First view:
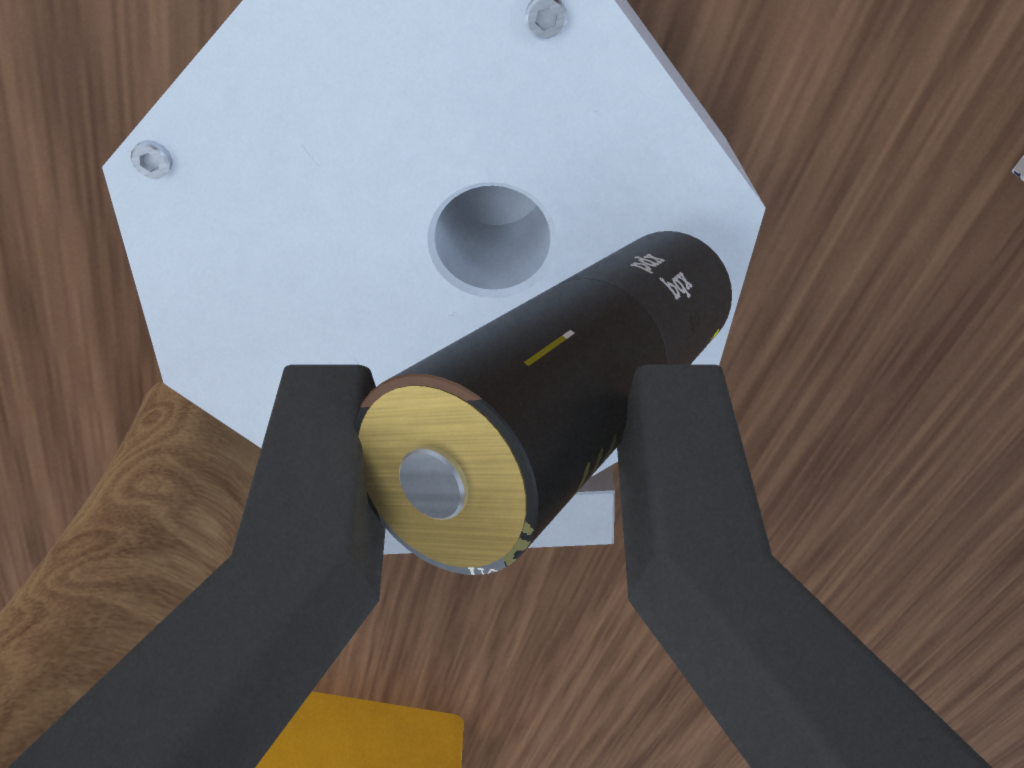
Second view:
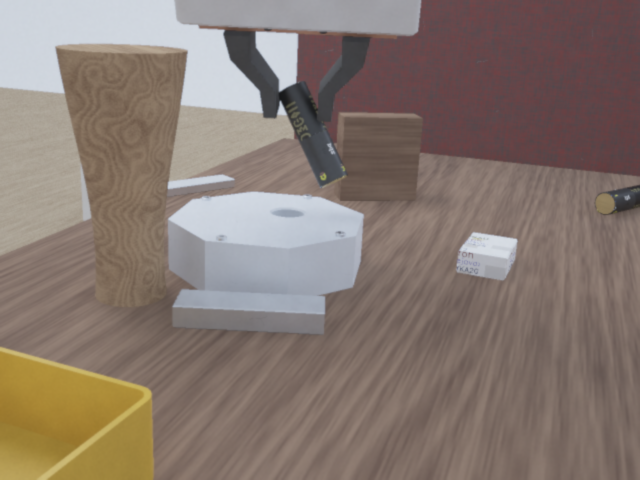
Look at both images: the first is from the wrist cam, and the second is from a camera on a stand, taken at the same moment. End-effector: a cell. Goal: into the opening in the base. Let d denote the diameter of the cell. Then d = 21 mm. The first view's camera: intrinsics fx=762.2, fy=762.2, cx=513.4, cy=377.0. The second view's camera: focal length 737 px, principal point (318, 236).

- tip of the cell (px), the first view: (669, 292)
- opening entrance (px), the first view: (492, 243)
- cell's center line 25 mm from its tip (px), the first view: (614, 337)
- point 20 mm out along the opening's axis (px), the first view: (489, 299)
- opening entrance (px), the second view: (288, 212)
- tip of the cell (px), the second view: (334, 181)
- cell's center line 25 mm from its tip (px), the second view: (318, 148)
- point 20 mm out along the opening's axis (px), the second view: (289, 183)
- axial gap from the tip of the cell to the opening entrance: 0.0227 m
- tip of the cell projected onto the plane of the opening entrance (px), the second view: (332, 214)
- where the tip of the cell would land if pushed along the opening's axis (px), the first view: (650, 229)
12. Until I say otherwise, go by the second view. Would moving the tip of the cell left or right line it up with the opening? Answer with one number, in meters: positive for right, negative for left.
-0.0306
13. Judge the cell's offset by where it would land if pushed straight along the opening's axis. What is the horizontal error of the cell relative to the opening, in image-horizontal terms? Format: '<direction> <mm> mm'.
right 30.6 mm
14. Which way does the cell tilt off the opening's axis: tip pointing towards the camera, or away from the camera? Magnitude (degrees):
18° towards
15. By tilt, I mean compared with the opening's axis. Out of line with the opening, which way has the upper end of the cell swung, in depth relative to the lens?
Away from the lens
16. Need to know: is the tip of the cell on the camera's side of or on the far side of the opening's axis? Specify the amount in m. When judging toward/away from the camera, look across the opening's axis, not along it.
0.0004 m to the far side
